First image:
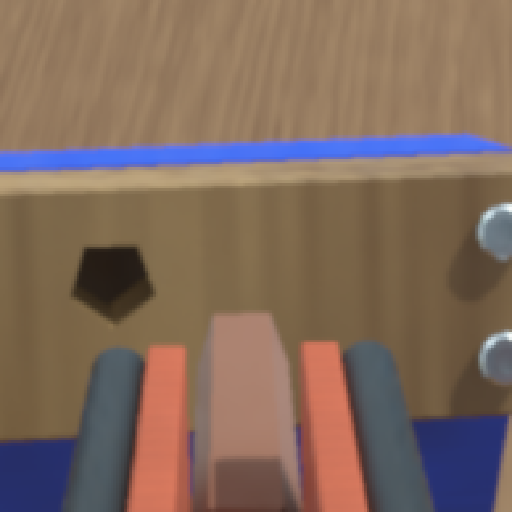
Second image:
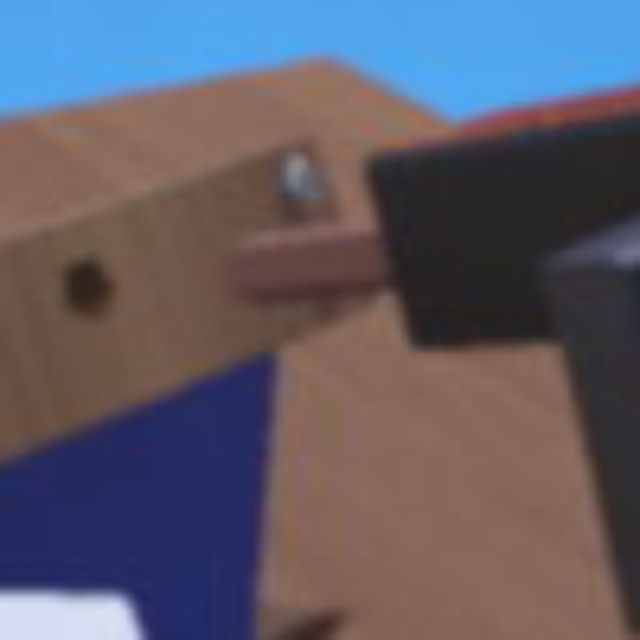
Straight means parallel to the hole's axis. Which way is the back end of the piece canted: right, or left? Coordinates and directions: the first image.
It's canted left.
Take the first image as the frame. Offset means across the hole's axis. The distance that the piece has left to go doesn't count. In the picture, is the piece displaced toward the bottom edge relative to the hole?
Yes
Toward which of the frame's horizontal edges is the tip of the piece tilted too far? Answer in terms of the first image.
Toward the top edge
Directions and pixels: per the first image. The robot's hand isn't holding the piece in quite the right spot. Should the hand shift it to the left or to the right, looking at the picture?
It should shift it to the left.
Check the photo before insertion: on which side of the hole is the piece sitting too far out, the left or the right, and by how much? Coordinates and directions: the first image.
The right, 10.1 mm
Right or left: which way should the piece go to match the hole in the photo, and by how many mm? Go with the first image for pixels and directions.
Left, 10.1 mm
